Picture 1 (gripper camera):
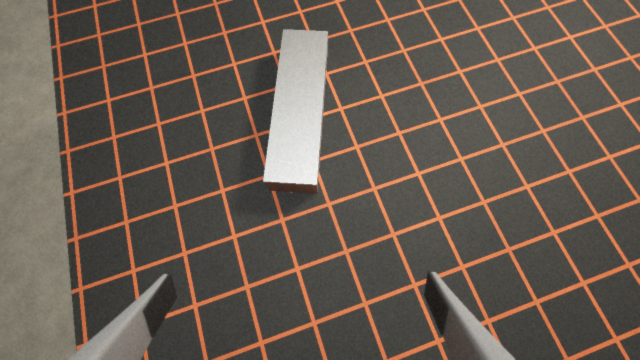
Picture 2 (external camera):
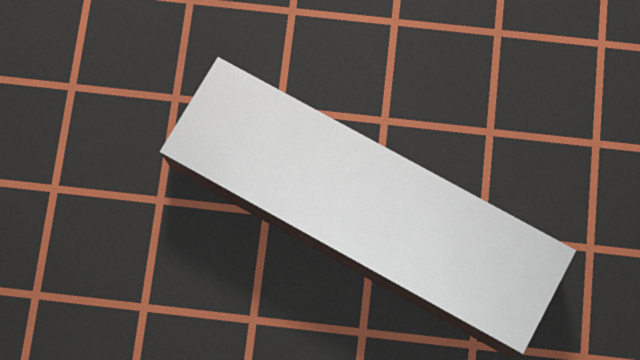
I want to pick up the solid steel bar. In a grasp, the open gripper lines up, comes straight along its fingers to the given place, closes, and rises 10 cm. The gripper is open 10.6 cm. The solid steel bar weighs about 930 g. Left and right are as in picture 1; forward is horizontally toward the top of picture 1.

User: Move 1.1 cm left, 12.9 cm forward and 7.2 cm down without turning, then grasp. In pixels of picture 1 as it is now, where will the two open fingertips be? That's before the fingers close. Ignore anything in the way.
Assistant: (228, 107) and (363, 105)

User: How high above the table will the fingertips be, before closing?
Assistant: 1.5 cm

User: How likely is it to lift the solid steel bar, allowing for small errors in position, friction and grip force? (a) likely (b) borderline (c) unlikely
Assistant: a

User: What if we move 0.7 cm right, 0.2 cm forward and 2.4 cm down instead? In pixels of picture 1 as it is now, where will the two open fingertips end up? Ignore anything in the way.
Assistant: (211, 279) and (423, 277)

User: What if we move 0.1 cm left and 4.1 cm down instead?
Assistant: (208, 282) and (399, 280)
